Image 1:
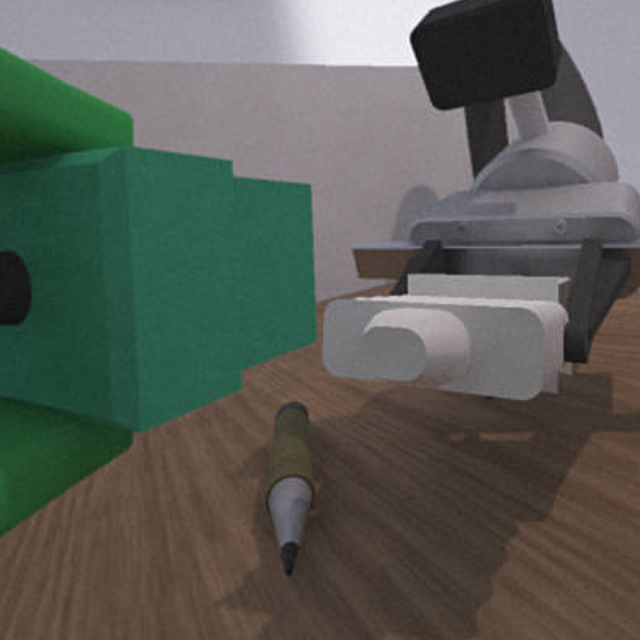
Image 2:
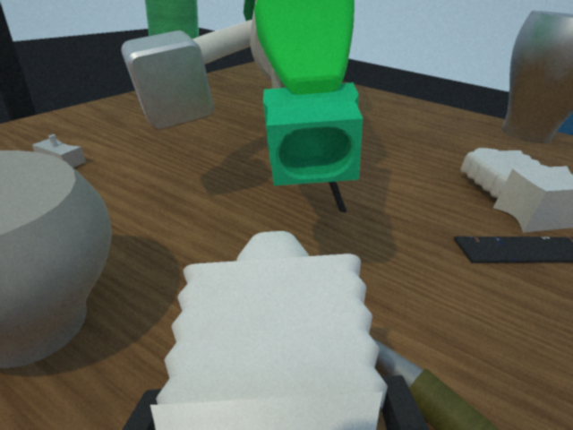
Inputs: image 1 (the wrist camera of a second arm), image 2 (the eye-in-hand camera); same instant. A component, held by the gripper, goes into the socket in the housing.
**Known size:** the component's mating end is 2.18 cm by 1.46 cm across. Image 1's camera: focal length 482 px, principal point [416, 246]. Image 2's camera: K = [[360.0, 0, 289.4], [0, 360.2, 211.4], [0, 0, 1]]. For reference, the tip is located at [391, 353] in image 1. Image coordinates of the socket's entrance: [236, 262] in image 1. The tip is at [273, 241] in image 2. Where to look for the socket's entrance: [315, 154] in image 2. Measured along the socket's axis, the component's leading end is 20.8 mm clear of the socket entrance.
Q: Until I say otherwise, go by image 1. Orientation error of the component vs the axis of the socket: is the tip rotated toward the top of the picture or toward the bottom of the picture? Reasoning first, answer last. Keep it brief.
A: Tip at [391, 353]
50 mm back along its center line: [477, 329]
If it were straight, that would be at [476, 306]
The difference has a component of 21.8 px toward the bottom of the picture
At about 3.67 px/mm, that's 21.8 / 3.67 = 5.9 mm
Its back end leans asin(5.9 / 50) = 7° that way, so its tip points toward the top of the picture
Answer: up

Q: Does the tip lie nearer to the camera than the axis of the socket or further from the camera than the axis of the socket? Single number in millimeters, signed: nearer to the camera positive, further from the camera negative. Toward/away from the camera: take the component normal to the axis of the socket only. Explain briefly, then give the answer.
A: Image 1: tip at [391, 353], socket at [236, 262]
Image 2: tip at [273, 241], socket at [315, 154]
Let g be the gap along the axis, d the offset away from image 1's camera, and s the offset downward in image 1
s ≈ 21.7 mm
In image 1 it looks 24.4 mm out along the axis: 0.72 g - 0.68 d + 0.13 s = 24.4
In image 2 it looks -17.5 mm across the axis (right is positive): 0.92 d - 0.4 s = -17.5
Solving: g = 20.9 mm, d = -9.6 mm
Answer: 9.6
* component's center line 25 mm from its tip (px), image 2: [273, 314]
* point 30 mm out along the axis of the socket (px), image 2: [325, 210]
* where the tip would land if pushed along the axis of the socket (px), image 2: [273, 201]
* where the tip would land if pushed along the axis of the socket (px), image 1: [322, 390]

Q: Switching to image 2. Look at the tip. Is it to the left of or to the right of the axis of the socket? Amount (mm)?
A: 15.3 mm left

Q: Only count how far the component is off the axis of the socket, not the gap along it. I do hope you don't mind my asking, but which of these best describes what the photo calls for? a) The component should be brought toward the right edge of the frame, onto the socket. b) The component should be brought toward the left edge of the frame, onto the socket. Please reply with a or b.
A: a
